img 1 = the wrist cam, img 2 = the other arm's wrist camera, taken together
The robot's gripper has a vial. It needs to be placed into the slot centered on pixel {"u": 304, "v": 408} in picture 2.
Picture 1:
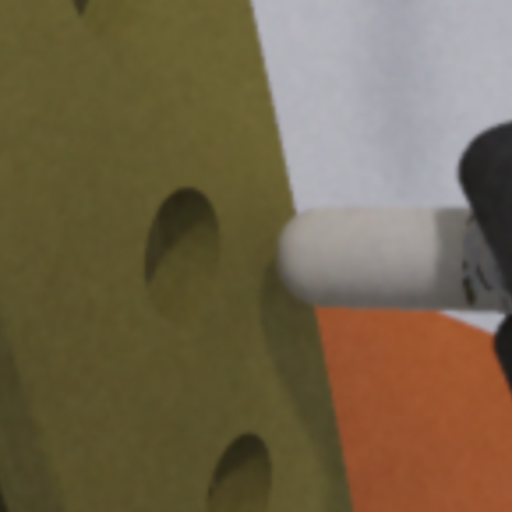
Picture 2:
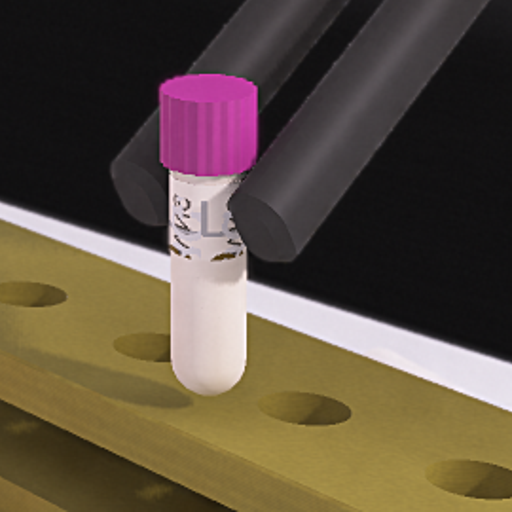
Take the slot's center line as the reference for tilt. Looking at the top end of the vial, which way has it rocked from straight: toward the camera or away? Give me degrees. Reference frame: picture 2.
Toward the camera, 5°
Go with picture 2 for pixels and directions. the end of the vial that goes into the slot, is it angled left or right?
right
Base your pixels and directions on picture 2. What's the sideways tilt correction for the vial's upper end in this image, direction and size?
Right, 3°
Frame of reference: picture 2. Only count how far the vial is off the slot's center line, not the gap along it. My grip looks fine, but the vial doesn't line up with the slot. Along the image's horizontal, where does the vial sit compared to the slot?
To the left of it.
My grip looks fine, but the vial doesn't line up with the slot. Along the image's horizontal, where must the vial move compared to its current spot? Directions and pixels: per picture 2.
To the right of it.
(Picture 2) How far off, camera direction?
3.6 mm too close to the camera.
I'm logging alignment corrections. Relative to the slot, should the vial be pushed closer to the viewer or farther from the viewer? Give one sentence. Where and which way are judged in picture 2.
It should be pushed farther from the viewer.
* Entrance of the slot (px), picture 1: (183, 254)
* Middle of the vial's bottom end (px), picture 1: (280, 255)
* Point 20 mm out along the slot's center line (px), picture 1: (412, 279)
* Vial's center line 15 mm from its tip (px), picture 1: (448, 258)
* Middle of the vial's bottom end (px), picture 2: (208, 391)
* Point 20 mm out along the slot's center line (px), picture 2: (316, 240)
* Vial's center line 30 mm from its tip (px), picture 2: (208, 141)
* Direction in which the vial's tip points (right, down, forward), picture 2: [0.04, 0.97, 0.26]
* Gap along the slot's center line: 2.2 mm
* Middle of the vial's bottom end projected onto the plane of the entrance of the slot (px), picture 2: (207, 409)
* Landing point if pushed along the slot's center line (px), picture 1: (258, 253)
